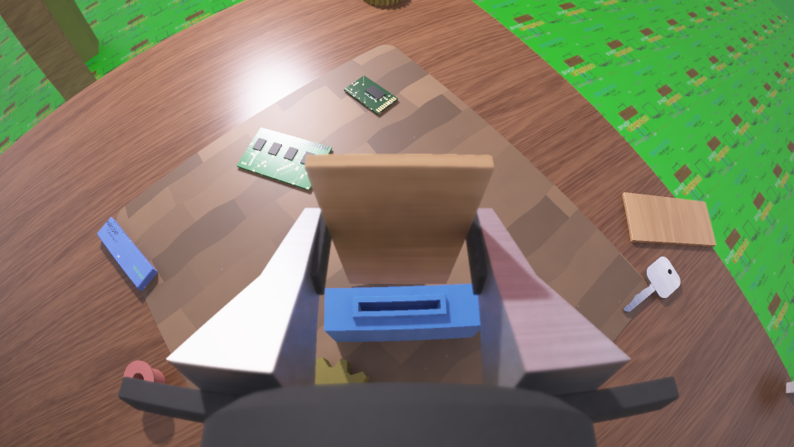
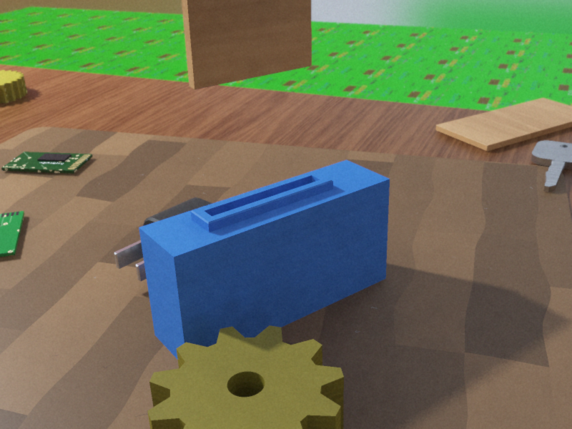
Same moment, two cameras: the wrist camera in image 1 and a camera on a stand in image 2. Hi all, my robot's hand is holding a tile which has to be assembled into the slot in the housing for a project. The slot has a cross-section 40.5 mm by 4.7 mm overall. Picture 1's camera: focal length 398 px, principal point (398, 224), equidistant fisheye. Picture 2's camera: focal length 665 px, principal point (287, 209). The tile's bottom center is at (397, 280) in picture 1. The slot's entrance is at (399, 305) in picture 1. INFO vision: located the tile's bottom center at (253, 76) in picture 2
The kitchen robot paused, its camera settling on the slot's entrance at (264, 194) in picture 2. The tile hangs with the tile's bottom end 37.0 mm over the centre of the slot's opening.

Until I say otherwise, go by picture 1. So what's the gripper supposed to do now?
Shift the tile 0.7 mm right and 1.8 mm toward the bottom of the picture. Then push it straight in.
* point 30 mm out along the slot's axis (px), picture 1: (399, 289)
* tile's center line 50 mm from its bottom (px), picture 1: (398, 231)
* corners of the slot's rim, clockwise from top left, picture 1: (358, 302), (440, 299), (440, 308), (358, 311)
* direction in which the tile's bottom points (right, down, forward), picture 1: [-0.01, 0.41, 0.91]
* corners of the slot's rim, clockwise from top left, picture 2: (203, 210), (311, 175), (320, 179), (211, 216)
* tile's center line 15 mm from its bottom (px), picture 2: (250, 22)
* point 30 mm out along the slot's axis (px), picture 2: (259, 100)
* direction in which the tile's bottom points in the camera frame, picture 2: [0.02, 0.89, 0.45]
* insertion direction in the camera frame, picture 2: [0.03, 0.89, 0.45]
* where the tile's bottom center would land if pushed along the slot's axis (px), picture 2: (259, 193)
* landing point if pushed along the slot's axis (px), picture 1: (398, 302)

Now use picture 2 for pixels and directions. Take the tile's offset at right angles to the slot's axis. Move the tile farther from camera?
No

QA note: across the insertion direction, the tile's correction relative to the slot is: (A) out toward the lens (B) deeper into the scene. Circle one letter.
A
